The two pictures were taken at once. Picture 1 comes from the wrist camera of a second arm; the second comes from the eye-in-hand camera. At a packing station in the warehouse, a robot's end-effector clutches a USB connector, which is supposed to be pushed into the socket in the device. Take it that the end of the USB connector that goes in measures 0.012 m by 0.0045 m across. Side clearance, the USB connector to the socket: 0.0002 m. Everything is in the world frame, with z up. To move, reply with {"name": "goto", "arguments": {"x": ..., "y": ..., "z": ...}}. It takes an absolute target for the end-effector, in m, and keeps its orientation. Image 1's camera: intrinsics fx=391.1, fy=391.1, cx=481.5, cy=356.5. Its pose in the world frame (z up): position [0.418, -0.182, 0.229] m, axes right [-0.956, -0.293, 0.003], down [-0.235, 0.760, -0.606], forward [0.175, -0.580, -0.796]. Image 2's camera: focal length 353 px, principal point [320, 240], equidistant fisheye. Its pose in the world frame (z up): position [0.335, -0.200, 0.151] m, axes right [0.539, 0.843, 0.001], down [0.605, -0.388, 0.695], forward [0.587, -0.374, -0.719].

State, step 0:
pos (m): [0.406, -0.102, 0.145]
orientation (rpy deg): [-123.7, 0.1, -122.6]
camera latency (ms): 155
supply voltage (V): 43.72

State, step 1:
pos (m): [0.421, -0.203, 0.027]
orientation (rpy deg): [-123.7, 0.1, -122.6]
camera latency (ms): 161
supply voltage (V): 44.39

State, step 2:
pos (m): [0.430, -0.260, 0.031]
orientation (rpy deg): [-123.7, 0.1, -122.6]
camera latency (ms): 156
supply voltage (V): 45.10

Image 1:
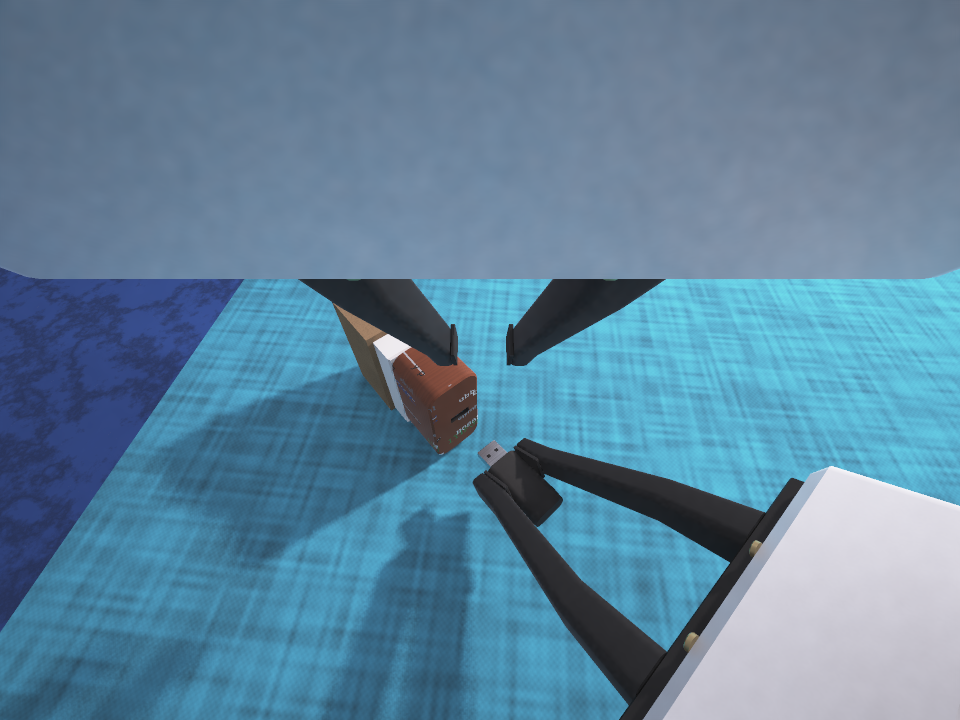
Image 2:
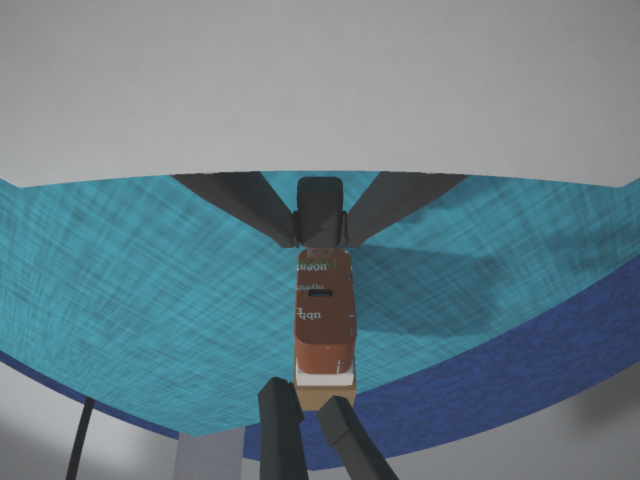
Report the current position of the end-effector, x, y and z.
[0.430, -0.260, 0.031]

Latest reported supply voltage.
45.10 V

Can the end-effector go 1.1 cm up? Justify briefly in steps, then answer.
Now at [0.430, -0.260, 0.031]
Move by [0.000, 0.000, 0.011]
x: 0.430 + 0.000 = 0.430
y: -0.260 + 0.000 = -0.260
z: 0.031 + 0.011 = 0.042
=> {"name": "goto", "arguments": {"x": 0.430, "y": -0.260, "z": 0.042}}

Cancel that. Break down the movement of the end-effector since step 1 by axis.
[0.009, -0.057, 0.004]
